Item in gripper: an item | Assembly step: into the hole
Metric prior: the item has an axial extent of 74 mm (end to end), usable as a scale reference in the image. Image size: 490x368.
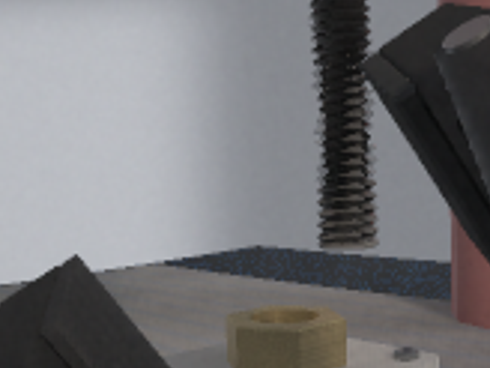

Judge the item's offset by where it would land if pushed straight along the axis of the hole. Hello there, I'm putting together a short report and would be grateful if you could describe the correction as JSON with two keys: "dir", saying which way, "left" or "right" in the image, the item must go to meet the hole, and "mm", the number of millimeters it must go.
{"dir": "left", "mm": 12.2}
